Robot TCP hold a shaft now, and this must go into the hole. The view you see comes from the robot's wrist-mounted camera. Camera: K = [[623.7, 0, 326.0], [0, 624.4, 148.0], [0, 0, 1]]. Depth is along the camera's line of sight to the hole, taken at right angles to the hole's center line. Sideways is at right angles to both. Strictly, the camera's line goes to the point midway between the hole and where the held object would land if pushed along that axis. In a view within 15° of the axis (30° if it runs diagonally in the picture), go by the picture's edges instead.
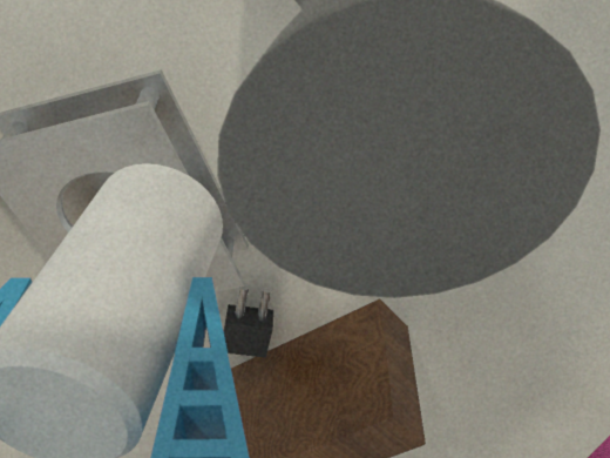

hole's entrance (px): x=114, y=215
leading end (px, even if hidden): x=163, y=212
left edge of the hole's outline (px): x=60, y=200
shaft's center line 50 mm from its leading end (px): x=62, y=395
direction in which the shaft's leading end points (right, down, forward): [0.12, -0.53, 0.84]
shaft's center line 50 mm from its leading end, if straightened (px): x=107, y=410
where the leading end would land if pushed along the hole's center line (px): x=179, y=154
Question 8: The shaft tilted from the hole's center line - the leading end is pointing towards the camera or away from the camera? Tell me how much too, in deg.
away, 1 deg
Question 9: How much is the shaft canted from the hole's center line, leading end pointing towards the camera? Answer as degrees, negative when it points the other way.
-1
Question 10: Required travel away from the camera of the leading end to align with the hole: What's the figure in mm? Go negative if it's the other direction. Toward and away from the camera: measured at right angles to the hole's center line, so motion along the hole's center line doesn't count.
28.2
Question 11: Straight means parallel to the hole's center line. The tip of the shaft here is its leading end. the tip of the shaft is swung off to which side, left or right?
right
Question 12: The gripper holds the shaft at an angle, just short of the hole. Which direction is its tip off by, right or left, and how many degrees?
Right, 9 degrees
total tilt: 9 deg
